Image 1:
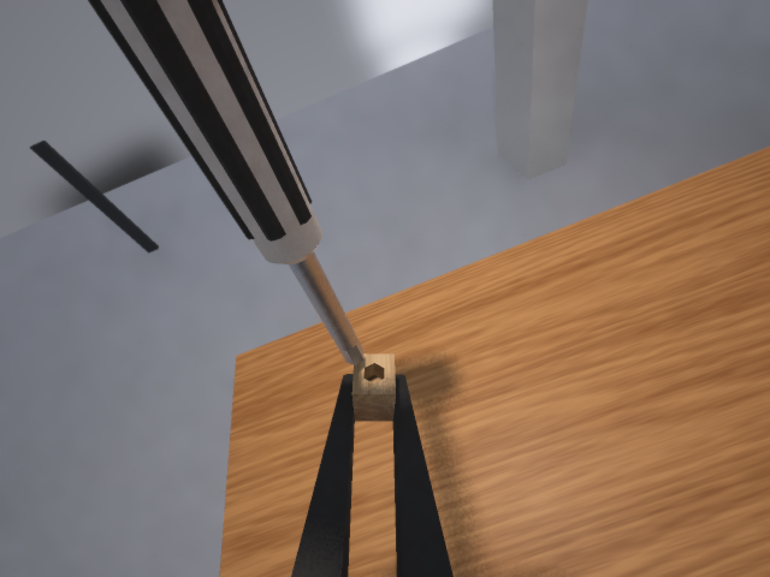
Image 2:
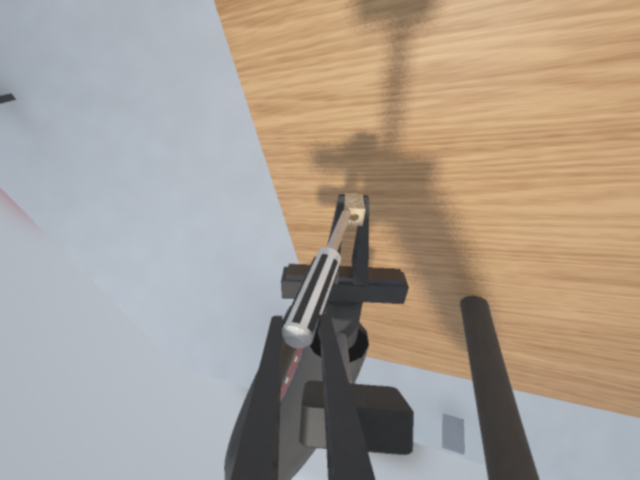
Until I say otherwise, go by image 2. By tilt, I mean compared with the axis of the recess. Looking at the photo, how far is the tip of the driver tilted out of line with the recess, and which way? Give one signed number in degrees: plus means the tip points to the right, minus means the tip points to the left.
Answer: 14°
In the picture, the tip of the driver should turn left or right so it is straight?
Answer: left
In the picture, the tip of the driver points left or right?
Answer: right
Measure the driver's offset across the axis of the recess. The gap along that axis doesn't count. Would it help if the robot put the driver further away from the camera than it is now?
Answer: Yes
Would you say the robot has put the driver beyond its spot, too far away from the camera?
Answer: No
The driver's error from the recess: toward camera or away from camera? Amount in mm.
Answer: Toward camera, 6.0 mm.
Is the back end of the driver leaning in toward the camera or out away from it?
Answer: toward
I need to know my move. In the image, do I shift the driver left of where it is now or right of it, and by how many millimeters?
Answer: Right of it, 5.5 mm
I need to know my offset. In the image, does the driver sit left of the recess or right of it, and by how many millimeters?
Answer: Left of it, 5.5 mm
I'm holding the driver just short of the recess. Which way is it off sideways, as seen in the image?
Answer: Left.
